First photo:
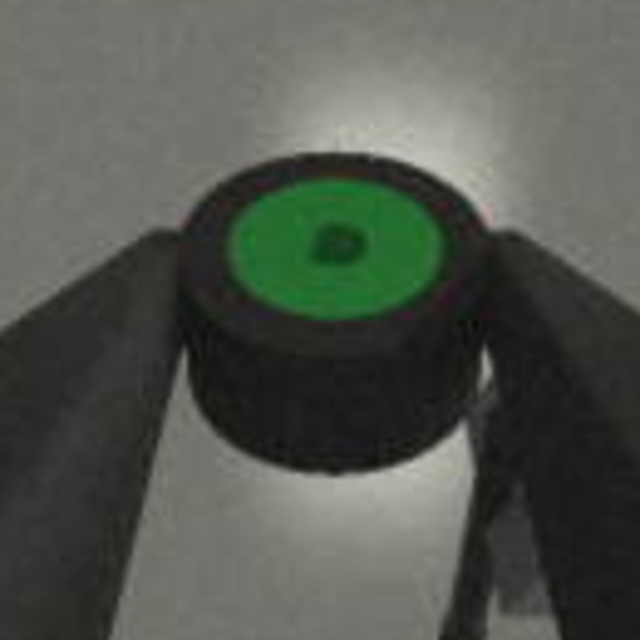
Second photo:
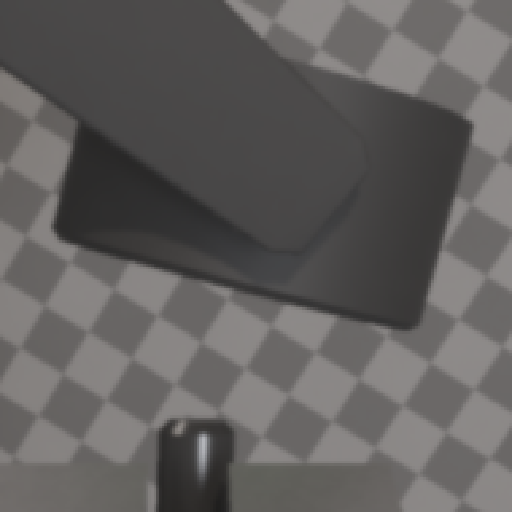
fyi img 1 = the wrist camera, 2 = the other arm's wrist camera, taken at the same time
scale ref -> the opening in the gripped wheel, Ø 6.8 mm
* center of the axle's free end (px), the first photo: [510, 418]
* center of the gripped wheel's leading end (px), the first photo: [334, 368]
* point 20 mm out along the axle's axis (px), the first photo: [531, 323]
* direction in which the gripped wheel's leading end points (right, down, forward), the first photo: [0.00, 0.76, 0.64]
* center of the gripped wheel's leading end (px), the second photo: [233, 285]
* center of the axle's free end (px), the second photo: [197, 419]
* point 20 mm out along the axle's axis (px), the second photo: [206, 152]
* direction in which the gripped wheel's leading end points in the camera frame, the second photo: [-0.25, 0.96, 0.08]
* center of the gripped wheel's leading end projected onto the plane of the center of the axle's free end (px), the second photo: [229, 398]
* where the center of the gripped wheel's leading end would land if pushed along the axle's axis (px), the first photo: [333, 413]
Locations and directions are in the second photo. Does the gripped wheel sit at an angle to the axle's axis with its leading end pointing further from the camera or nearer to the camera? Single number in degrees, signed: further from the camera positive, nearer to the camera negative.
1
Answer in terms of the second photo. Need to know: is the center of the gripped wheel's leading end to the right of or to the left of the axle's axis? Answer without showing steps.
right
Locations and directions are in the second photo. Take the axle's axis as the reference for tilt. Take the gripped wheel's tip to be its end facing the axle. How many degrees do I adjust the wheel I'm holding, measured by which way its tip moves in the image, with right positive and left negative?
13°
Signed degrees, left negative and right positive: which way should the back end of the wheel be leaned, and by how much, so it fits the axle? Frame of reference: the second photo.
-13°
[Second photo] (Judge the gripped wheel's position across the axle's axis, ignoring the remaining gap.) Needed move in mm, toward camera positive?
21 mm
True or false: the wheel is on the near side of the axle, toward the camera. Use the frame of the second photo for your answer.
False
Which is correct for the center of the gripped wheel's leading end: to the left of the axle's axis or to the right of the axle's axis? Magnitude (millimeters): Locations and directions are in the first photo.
left, 21 mm
